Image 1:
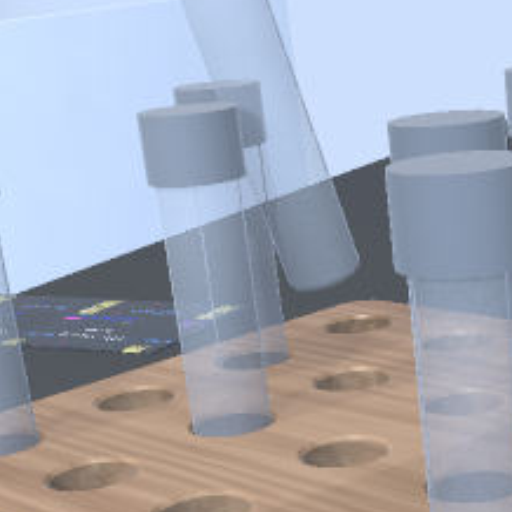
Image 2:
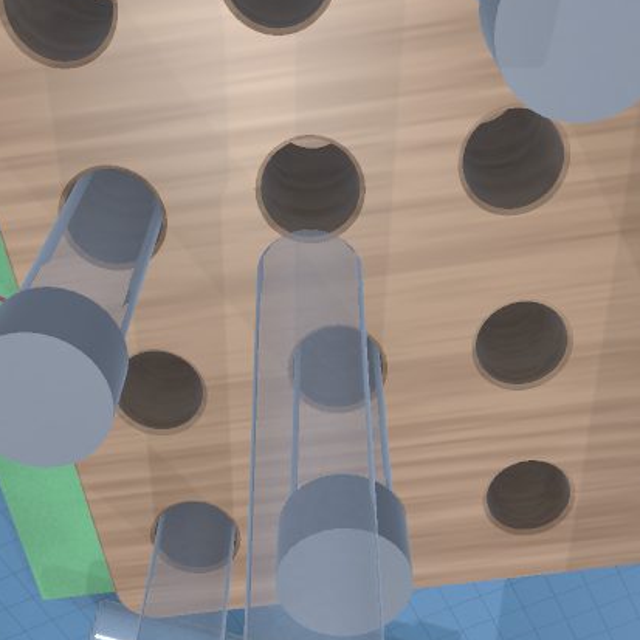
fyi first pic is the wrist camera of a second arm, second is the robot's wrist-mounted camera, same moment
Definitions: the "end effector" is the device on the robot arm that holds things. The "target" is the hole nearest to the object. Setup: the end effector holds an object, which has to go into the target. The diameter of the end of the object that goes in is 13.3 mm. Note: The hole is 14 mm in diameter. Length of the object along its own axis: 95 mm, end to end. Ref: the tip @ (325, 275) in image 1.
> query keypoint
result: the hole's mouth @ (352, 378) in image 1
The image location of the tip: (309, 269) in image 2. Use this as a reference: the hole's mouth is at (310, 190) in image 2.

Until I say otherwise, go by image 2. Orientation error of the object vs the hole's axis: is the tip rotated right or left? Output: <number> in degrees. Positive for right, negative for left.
-1

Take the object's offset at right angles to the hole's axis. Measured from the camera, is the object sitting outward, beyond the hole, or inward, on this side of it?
Outward

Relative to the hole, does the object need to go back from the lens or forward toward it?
Forward toward the lens, 3 mm.

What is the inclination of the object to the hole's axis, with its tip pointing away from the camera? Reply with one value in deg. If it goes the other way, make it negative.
-16

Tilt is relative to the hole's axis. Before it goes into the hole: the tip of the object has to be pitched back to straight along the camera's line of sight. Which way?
Away from the lens
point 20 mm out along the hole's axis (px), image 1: (340, 272)
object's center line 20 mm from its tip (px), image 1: (287, 171)
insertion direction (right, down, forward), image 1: [0.08, 0.93, 0.35]
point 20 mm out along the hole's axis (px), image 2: (309, 244)
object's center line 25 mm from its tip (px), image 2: (311, 410)
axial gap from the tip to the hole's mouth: 20 mm
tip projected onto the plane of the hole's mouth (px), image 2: (310, 212)
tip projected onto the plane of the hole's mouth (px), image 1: (338, 382)

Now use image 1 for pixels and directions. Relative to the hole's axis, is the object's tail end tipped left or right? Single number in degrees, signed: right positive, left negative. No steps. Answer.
-13

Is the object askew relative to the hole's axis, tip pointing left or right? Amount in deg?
13° right
